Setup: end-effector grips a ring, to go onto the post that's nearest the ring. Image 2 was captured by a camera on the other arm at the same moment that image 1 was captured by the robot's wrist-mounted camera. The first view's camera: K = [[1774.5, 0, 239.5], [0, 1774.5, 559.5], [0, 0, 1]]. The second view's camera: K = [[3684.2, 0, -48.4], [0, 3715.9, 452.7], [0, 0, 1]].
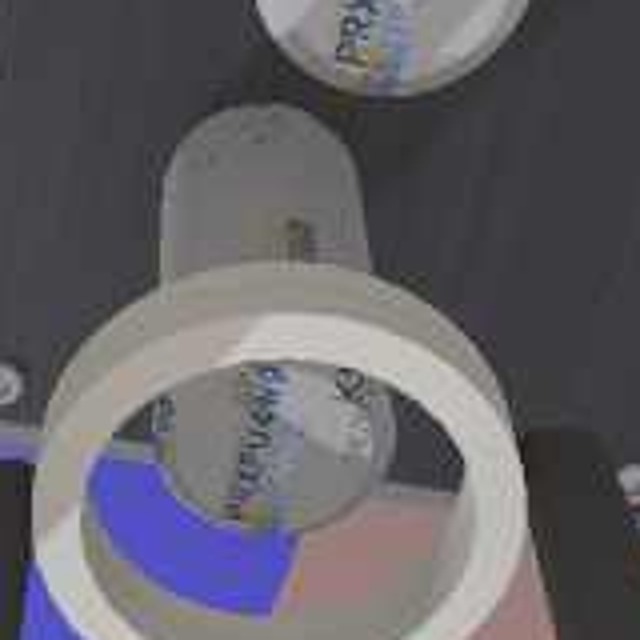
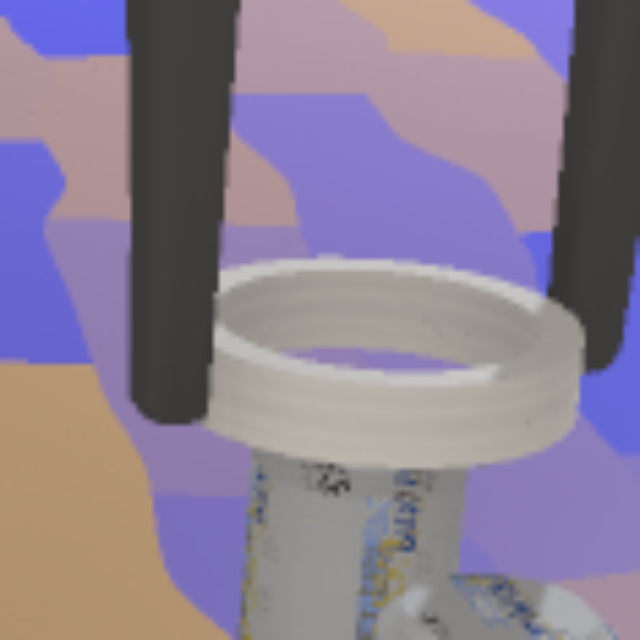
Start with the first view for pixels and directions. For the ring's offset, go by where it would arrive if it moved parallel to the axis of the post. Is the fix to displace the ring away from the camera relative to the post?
Yes
